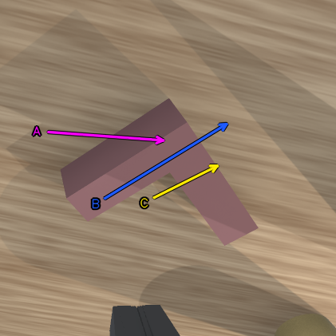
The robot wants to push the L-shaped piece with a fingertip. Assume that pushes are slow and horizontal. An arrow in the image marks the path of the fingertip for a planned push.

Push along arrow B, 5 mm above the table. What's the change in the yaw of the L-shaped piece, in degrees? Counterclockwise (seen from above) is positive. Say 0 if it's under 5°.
0
